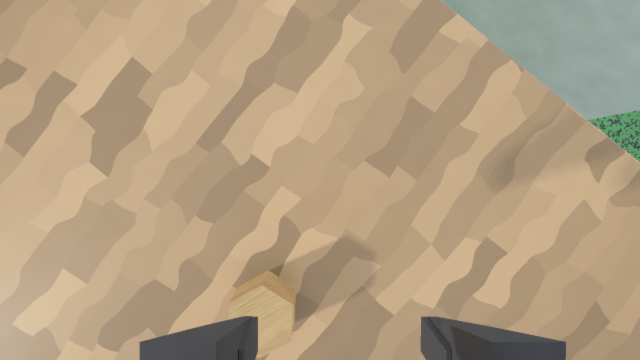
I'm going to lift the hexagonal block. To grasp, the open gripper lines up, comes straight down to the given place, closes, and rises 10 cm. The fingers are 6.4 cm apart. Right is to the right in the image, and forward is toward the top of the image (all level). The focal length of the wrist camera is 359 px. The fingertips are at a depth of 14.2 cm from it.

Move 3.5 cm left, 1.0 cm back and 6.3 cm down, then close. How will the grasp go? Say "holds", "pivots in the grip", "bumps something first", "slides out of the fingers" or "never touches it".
holds

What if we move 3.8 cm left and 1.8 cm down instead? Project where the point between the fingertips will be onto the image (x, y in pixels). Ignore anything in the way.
[251, 315]

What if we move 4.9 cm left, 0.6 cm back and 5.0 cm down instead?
[242, 303]

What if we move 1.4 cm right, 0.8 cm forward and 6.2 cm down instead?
[356, 270]

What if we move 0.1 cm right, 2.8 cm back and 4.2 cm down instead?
[335, 351]

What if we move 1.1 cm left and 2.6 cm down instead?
[312, 308]

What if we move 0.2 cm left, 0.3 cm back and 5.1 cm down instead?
[329, 296]
